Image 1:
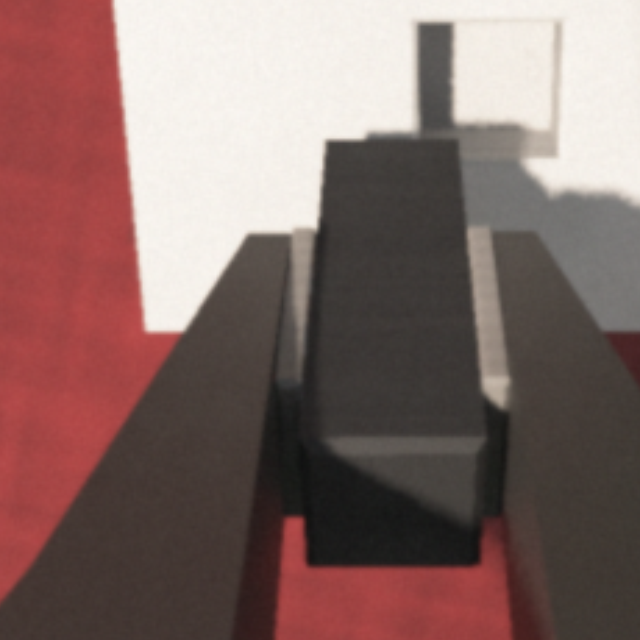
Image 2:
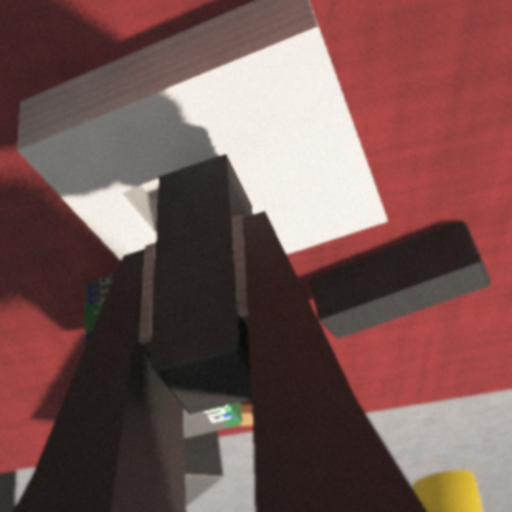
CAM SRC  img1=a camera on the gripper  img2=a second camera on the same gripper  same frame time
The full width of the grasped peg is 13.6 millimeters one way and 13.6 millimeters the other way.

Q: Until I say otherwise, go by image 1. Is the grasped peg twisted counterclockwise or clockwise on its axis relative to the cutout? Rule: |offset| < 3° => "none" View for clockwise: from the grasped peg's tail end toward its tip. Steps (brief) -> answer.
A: Across its tip, its midline runs from (335, 190) to (448, 190)
Matched to the cutout, that would run from (335, 191) to (448, 189)
So it's rolled about 1° clockwise
Final answer: none

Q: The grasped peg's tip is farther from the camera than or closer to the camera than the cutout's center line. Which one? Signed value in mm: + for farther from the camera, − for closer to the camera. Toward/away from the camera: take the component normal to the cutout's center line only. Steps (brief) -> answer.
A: Image 1: tip at (391, 190), cutout at (489, 94)
Image 2: tip at (206, 188), cutout at (171, 203)
Let g be the gap along the axis, d the offset away from image 1's camera, and s the offset to the right in image 1
s ≈ -10.8 mm
In image 1 it looks 8.3 mm out along the axis: 0.3 g + 0.94 d + 0.13 s = 8.3
In image 2 it looks -2.3 mm out along the axis: 0.77 g - 0.59 d + 0.25 s = -2.3
Solving: g = 6.8 mm, d = 8.2 mm
Final answer: 8.2

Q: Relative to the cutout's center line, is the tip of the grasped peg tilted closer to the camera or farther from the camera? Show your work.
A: If it were straight, the grasped peg would be seen about 22° from end-on
It's seen about 32° from end-on
Its tail end leans 32 - 22 = 10° farther from the camera, so its tip points closer to the camera
Final answer: Closer

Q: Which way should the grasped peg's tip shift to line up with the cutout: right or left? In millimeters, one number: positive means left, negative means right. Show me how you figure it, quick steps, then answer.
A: Tip at (391, 190), cutout at (489, 94)
Gap along the axis ≈ 6.7 mm
Pushed straight in, it lands at (393, 168)
Its miss has a component of 99.0 px left
Scale that way ≈ 9.14 px/mm
Offset = 99.0 / 9.14 = 10.8 mm
Final answer: -10.8
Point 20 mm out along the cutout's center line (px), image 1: (500, 158)
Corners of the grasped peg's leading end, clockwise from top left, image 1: (333, 142), (449, 141), (447, 237), (336, 237)
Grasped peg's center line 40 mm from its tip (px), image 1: (392, 467)
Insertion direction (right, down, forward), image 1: [0.02, -0.36, 0.93]
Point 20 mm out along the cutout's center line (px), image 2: (180, 283)
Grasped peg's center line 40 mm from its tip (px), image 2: (211, 358)
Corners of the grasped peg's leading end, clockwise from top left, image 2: (164, 175), (223, 155), (246, 200), (189, 218)
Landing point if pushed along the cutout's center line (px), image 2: (202, 162)

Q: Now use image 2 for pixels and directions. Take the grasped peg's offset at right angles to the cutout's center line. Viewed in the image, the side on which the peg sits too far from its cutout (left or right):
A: Right

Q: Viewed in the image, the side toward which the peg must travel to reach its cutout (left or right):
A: Left
